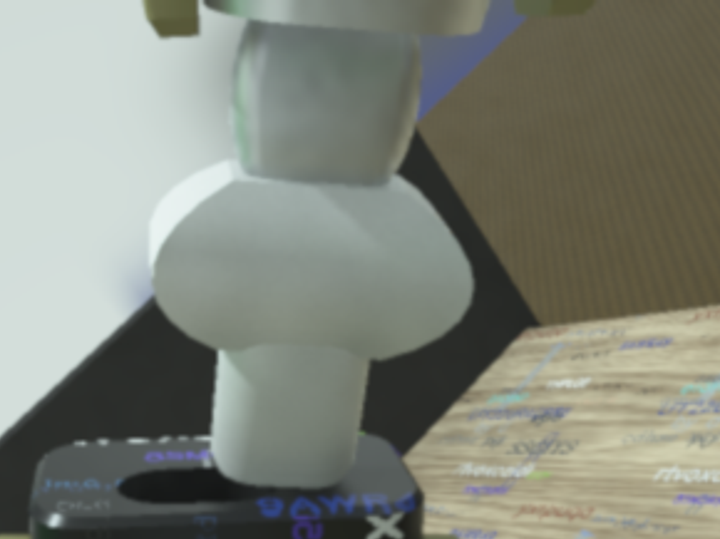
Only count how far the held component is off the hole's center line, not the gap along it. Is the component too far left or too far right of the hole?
right

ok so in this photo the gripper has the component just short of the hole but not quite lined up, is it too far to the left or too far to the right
too far to the right

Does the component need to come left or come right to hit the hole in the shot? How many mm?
Left, 10 mm

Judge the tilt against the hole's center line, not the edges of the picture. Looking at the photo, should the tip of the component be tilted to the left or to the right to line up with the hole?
To the right.

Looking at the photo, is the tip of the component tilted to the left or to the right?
To the left.

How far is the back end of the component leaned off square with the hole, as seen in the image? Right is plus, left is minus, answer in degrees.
6°

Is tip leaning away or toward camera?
away
